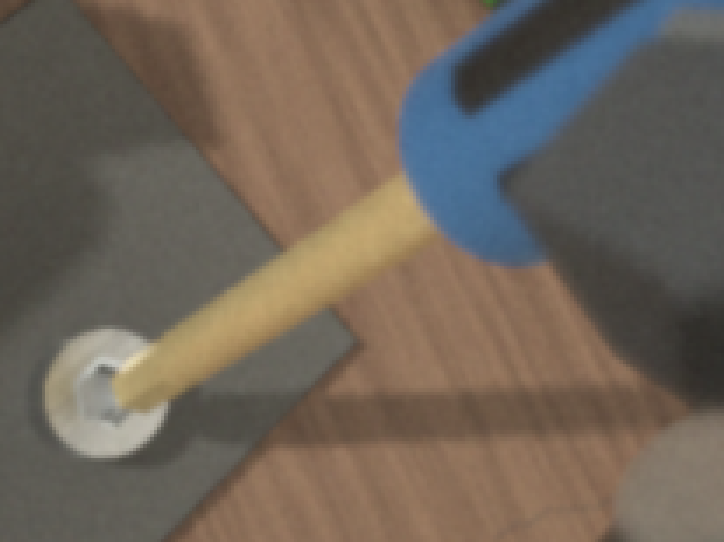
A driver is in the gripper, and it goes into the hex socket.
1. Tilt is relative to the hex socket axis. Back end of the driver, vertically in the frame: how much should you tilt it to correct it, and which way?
9.4°, down

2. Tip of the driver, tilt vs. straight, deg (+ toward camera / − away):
5.3°

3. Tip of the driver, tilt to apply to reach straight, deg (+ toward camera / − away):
-5.3°
